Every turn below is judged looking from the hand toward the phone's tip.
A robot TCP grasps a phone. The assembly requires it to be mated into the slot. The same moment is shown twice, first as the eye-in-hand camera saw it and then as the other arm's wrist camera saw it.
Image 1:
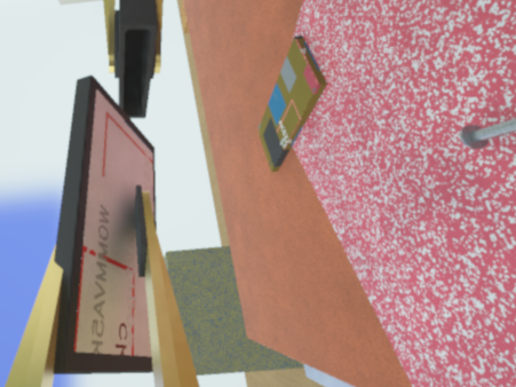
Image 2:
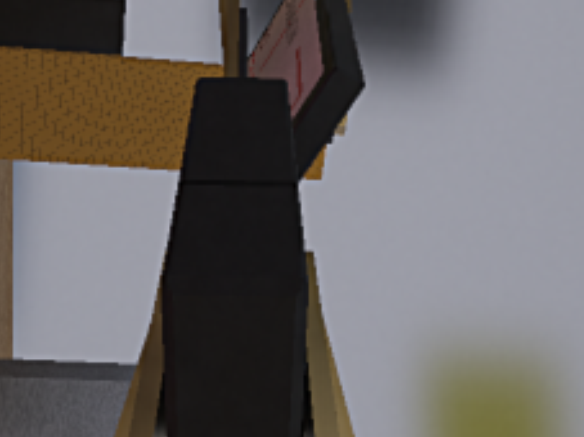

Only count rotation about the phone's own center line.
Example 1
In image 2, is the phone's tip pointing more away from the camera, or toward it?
Toward
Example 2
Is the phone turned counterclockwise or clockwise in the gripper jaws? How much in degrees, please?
Counterclockwise, 29°
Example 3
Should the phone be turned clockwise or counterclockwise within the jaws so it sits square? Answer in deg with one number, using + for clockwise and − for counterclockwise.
+29
